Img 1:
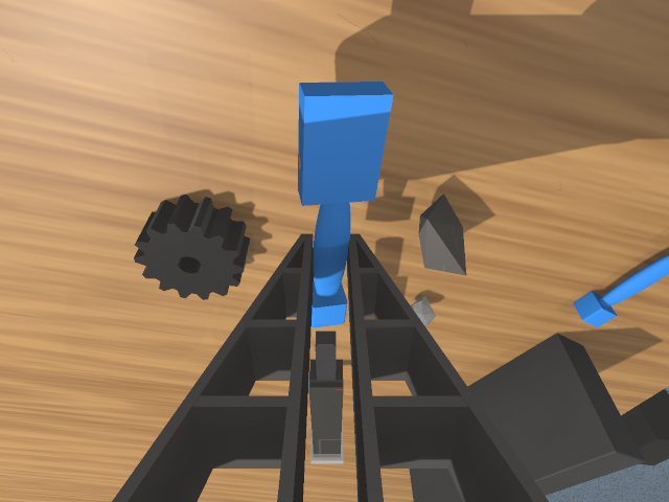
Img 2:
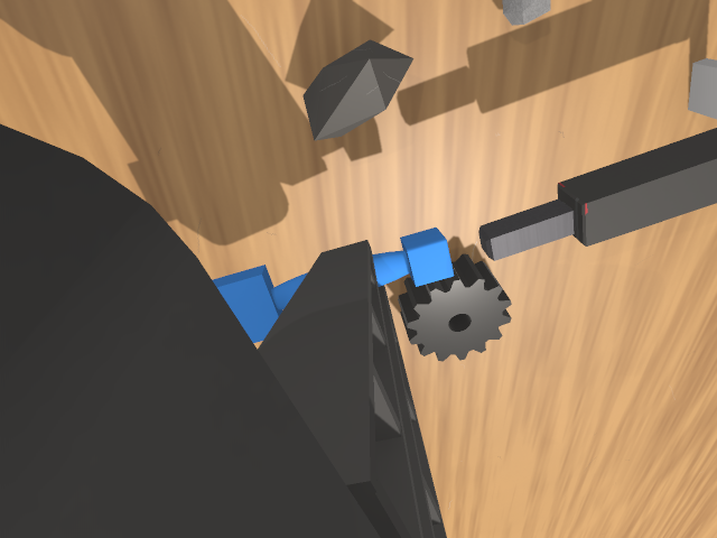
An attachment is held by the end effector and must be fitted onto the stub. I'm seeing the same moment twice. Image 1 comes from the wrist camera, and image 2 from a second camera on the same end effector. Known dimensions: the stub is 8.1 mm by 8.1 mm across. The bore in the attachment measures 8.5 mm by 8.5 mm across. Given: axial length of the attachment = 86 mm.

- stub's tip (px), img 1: [325, 337]
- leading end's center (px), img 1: [325, 313]
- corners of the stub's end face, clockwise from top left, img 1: [318, 331], [333, 331], [333, 344], [318, 344]
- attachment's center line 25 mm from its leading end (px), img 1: [329, 267]
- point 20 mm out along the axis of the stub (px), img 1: [325, 305]
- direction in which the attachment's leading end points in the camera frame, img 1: [-0.07, 0.73, 0.68]
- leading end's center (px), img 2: [445, 250]
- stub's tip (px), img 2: [483, 244]
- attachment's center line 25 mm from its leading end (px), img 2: [367, 273]
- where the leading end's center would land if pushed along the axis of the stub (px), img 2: [479, 239]
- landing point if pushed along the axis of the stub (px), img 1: [325, 330]
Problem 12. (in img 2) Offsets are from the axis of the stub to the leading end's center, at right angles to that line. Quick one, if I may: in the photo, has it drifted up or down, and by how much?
Up, 2 mm
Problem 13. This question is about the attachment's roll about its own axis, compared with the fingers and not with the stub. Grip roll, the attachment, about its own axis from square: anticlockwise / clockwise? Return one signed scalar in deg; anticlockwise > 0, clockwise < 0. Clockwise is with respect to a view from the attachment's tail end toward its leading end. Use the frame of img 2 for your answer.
11.9
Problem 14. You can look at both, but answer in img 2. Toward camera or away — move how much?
3 mm toward the camera.
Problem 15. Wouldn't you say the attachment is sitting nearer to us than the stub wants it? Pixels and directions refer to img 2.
No
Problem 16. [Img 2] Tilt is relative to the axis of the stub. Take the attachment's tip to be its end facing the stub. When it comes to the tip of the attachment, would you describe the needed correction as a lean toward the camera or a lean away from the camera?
Toward
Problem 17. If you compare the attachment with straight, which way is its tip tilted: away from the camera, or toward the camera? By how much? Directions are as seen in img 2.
Away from the camera, 2.4 degrees
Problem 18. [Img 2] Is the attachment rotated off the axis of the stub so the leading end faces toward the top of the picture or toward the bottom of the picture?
down
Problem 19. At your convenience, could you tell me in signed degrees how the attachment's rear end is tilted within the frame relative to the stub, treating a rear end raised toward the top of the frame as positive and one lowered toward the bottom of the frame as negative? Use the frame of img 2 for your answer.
+3.0°
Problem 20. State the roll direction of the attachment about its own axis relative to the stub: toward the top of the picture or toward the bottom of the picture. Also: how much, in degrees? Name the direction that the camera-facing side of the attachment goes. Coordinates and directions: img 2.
12.0° up
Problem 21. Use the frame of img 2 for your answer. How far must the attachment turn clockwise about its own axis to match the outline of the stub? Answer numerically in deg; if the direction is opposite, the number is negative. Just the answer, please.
12.0
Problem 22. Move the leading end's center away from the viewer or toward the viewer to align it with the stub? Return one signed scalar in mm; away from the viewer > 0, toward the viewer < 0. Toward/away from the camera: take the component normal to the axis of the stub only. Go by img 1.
-4
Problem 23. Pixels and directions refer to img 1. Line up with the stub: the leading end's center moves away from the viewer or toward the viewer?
toward
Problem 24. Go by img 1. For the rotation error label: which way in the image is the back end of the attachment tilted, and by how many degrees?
Right, 3.8°
